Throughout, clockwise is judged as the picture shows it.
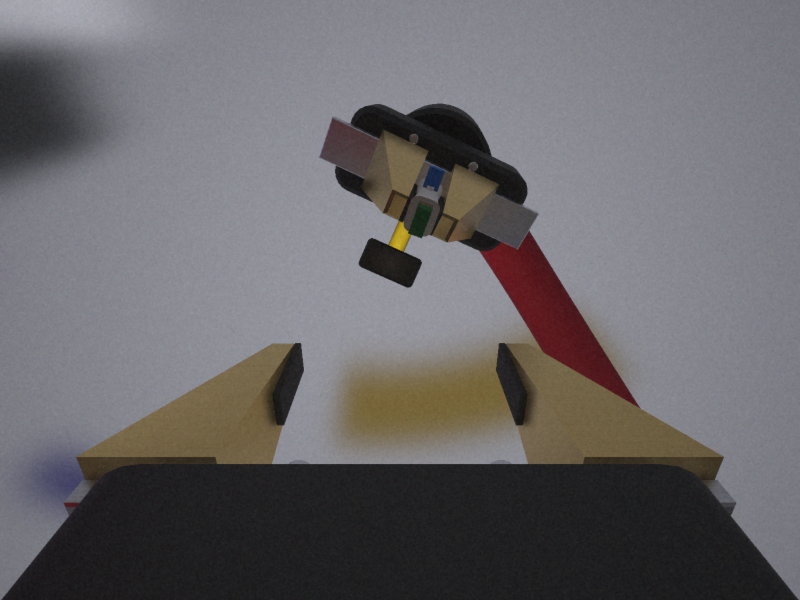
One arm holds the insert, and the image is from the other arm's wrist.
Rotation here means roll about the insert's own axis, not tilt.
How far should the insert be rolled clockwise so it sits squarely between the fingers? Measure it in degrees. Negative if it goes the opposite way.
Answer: 5
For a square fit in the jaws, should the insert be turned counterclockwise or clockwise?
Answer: clockwise
